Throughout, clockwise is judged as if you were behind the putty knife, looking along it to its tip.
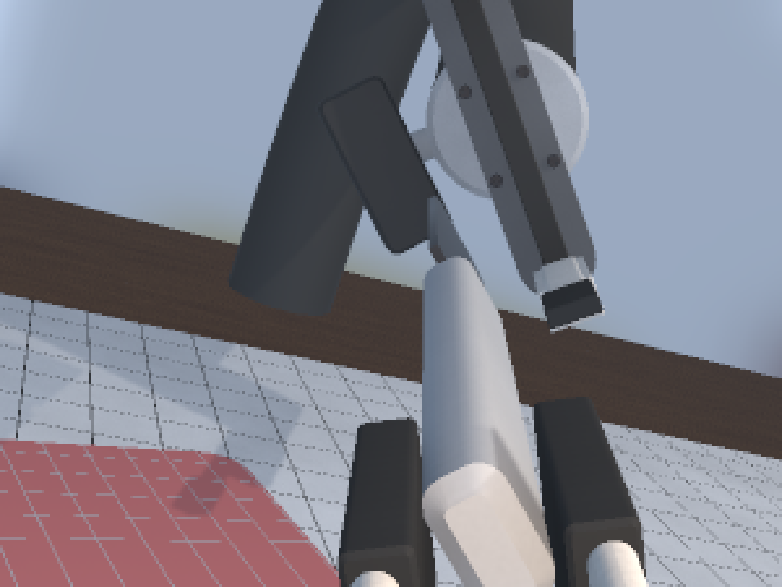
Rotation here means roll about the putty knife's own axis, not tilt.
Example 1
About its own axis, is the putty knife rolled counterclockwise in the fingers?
yes
